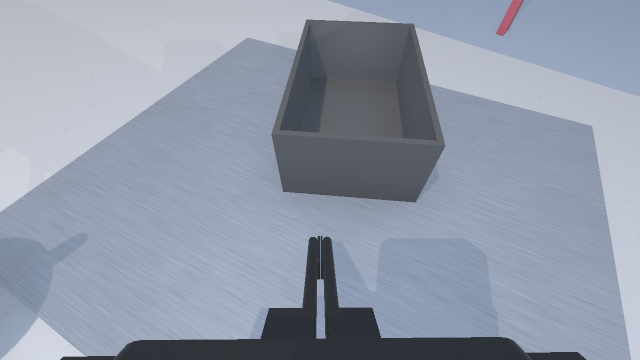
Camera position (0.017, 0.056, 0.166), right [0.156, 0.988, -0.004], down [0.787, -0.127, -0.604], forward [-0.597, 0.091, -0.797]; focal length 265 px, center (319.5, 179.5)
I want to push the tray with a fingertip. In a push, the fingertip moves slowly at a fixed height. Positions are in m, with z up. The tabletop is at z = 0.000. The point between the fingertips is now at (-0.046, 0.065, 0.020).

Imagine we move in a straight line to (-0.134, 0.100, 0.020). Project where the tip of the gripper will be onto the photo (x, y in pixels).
(345, 134)

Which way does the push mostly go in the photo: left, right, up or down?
up

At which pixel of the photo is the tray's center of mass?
(353, 107)

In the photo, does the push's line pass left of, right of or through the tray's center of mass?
Through it

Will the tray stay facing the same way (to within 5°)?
Yes.

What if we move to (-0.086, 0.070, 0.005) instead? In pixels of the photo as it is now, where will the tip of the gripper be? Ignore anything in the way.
(318, 199)

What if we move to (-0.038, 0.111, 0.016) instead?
(397, 246)
